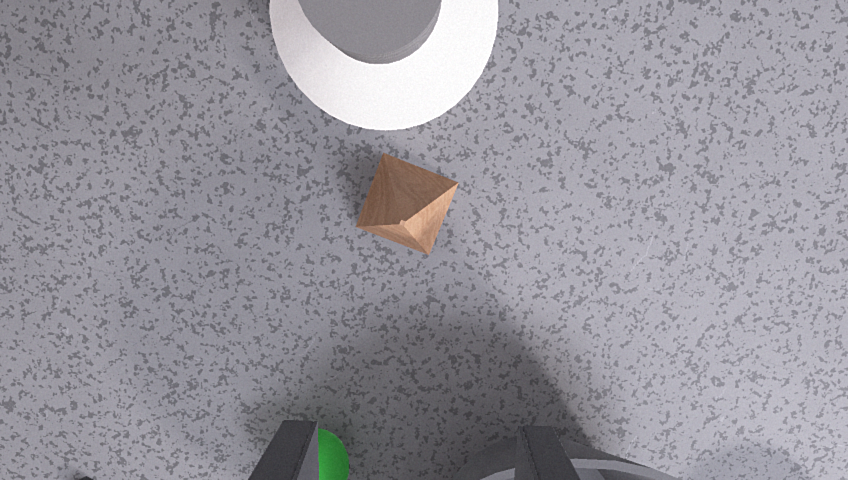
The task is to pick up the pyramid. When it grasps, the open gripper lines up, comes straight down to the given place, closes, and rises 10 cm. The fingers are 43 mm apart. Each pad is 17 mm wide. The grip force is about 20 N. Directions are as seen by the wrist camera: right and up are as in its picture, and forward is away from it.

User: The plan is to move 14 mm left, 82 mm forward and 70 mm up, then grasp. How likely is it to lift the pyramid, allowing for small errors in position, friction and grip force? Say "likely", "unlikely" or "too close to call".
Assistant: too close to call
